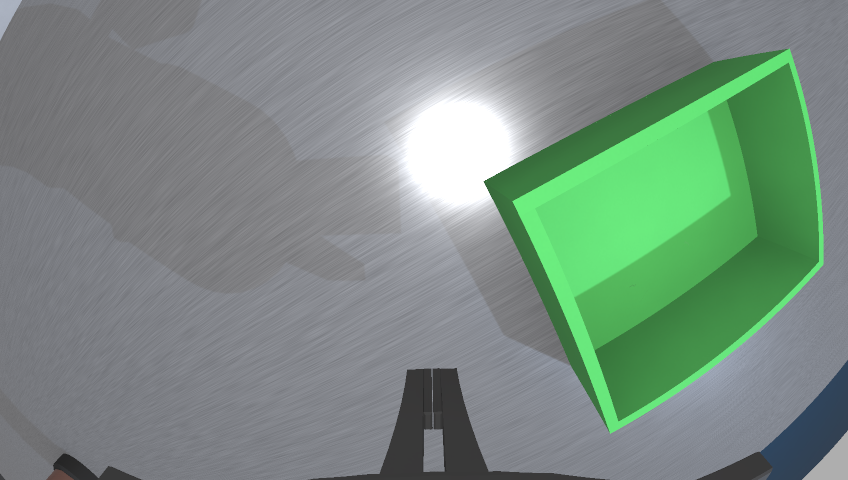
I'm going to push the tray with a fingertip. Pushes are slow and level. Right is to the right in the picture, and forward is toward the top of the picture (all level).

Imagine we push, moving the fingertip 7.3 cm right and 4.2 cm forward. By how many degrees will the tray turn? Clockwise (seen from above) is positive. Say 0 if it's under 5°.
9

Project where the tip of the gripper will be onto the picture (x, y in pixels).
(685, 232)

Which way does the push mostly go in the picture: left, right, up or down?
right

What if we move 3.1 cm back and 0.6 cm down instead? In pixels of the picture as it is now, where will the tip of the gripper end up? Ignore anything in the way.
(430, 436)

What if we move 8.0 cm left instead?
(186, 355)
